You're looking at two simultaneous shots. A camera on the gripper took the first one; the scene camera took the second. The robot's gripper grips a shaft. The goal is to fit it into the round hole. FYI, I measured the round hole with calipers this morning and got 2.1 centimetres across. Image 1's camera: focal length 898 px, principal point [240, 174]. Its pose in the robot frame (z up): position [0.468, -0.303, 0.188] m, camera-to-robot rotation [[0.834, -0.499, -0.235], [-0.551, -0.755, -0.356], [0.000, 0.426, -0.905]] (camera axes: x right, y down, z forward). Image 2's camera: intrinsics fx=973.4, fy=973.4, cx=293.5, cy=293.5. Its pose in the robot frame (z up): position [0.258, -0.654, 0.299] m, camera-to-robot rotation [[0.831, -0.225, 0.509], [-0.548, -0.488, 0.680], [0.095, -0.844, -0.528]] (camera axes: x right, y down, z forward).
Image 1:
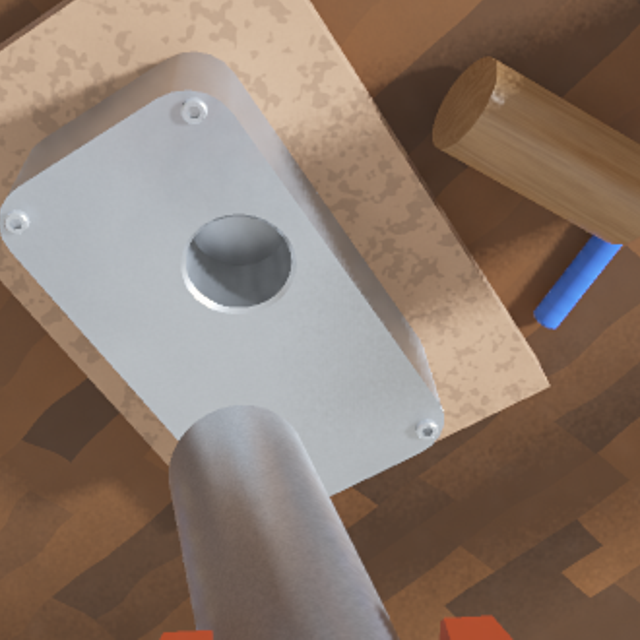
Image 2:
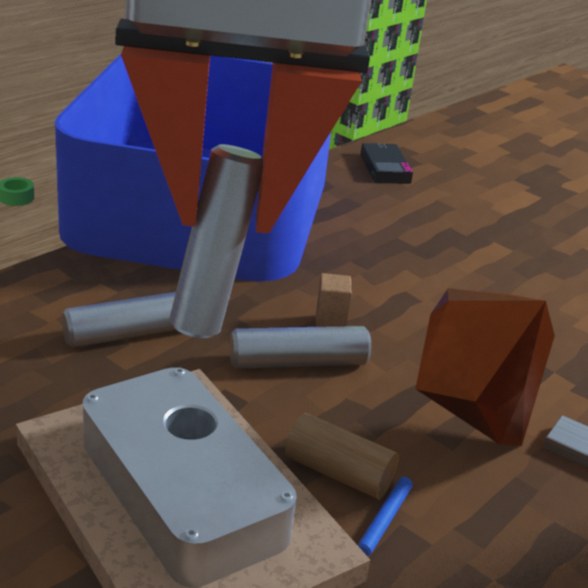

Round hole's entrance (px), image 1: [238, 265]
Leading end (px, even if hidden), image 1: [235, 462]
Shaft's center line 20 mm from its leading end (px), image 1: [262, 542]
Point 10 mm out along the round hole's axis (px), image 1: [238, 293]
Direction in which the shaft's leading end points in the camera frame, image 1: [-0.17, -0.20, 0.97]
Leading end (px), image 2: [193, 329]
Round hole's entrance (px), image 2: [190, 421]
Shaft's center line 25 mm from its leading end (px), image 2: [209, 269]
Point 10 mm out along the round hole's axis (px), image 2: [191, 403]
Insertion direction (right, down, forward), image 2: [-0.10, 0.84, 0.53]
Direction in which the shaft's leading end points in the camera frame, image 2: [-0.27, 0.92, 0.30]
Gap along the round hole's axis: 49.8 mm
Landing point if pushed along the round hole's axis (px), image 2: [188, 428]
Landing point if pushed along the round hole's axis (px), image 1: [236, 283]

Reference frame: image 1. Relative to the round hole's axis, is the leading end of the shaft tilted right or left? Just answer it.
Left

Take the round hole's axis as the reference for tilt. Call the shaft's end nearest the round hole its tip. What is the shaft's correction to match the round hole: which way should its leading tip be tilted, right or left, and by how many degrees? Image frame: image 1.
Right, 10 degrees

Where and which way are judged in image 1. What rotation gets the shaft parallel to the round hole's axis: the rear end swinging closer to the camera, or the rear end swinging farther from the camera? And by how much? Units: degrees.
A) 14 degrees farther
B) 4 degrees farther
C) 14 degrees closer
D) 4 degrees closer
A

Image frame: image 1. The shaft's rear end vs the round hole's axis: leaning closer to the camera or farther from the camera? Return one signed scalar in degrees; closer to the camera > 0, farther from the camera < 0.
+14

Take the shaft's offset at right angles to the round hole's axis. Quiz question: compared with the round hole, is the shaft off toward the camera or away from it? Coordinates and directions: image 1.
Away from it

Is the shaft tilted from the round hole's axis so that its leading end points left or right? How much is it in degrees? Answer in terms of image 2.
11 degrees left

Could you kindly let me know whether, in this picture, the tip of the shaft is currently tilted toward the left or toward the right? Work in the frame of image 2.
The tip is tilted toward the left.

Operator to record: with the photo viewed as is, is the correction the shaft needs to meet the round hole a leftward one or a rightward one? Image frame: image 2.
Rightward

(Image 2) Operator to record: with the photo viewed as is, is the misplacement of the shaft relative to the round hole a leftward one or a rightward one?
Leftward
